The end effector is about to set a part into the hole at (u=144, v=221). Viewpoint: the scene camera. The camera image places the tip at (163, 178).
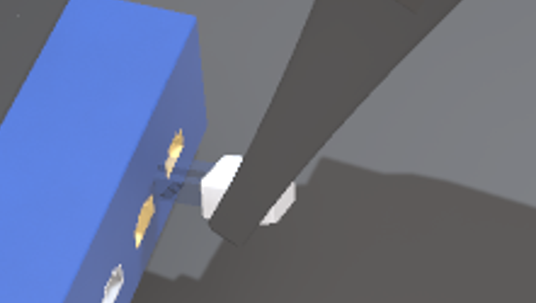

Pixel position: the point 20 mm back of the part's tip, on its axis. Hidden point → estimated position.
(231, 188)

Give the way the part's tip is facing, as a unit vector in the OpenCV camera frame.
[-0.95, -0.10, 0.30]

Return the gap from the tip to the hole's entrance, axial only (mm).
3 mm

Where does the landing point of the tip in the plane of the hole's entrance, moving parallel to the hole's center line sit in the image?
(152, 175)

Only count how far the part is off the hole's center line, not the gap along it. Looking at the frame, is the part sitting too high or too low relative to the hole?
Too high

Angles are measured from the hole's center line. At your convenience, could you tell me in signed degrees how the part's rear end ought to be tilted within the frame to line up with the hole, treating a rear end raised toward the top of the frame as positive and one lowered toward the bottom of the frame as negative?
-3.8°

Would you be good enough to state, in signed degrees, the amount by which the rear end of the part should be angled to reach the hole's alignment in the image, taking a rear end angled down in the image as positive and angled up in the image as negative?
+3.8°

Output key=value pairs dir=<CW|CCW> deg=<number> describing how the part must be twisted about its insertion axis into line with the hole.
dir=CCW deg=23.1

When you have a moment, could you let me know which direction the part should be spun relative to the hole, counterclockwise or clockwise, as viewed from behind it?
Counterclockwise

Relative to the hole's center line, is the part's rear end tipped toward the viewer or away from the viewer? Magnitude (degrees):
Toward, 10.6 deg

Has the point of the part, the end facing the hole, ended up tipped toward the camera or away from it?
Away from it

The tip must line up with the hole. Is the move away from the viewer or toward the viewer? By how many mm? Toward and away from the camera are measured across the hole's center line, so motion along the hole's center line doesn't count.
Can't tell exactly from this view: somewhere between 6 mm toward and 5 mm away. I'd look again from closer, or from another side.
